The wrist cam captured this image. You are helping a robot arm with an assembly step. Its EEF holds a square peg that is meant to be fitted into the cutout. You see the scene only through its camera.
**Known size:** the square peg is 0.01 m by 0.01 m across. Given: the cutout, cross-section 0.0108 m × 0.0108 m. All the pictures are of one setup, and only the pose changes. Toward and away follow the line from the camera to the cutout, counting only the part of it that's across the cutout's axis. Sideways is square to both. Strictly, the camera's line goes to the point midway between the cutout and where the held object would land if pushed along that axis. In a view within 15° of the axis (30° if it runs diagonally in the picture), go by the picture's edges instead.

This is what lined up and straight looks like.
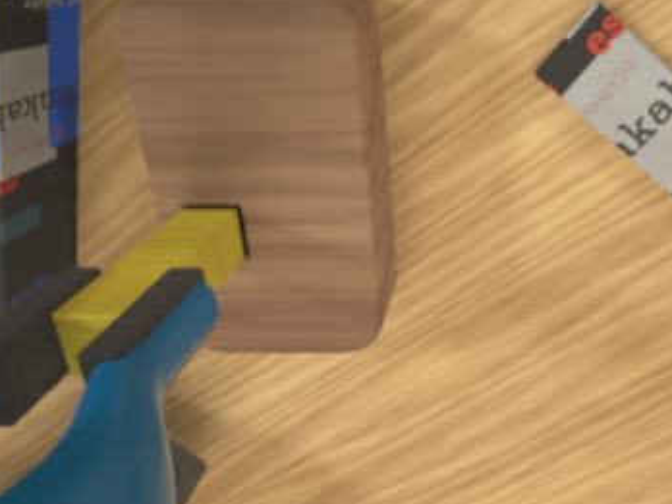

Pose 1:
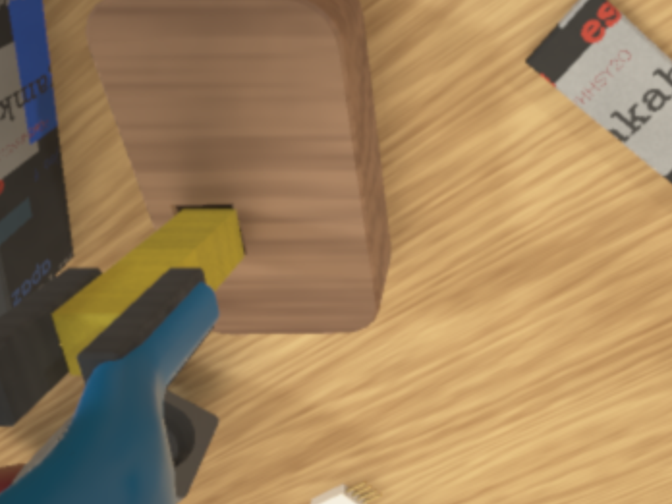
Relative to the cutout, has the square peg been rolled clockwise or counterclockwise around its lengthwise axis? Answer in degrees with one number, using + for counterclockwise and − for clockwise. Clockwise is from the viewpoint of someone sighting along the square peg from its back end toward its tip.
0
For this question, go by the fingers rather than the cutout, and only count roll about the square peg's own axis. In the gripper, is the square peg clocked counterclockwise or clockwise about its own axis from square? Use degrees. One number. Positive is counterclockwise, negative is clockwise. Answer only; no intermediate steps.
0
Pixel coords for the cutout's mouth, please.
(209, 230)
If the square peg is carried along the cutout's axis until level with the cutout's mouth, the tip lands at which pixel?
(217, 229)
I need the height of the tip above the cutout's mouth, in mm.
1

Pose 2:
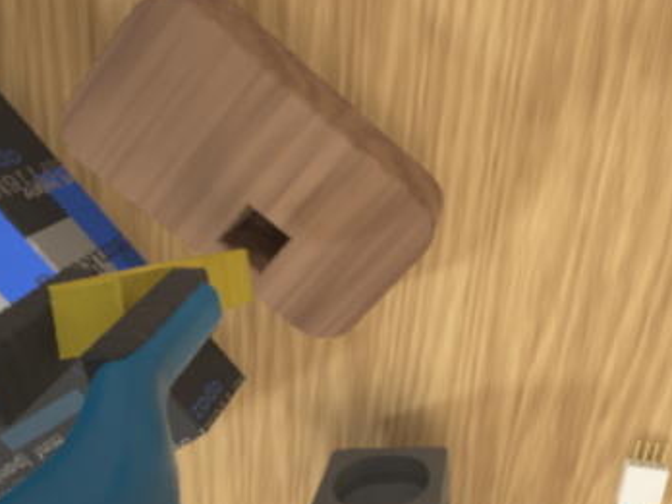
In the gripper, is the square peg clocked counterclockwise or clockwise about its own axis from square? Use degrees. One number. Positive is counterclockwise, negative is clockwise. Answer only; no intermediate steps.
+8
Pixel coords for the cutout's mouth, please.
(254, 240)
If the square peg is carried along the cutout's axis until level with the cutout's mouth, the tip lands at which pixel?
(248, 255)
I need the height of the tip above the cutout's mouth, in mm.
11

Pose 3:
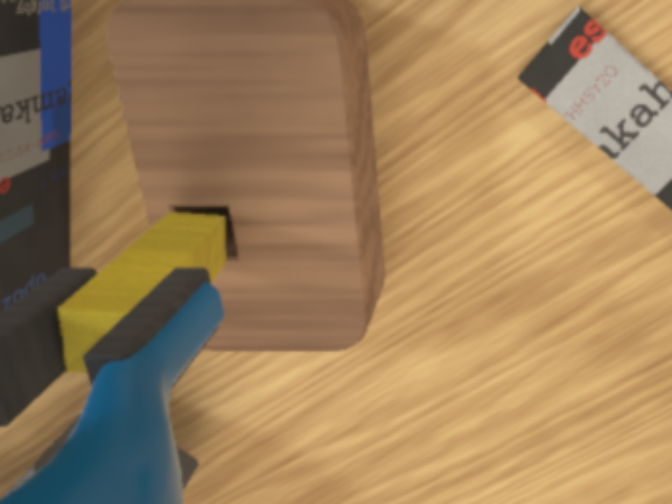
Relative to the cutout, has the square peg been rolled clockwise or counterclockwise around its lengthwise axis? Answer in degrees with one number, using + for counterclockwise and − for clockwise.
-7
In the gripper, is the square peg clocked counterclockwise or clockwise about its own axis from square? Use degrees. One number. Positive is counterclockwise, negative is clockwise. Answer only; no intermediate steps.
-7
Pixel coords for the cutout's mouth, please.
(204, 233)
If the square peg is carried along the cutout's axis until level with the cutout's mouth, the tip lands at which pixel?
(204, 232)
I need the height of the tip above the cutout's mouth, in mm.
3
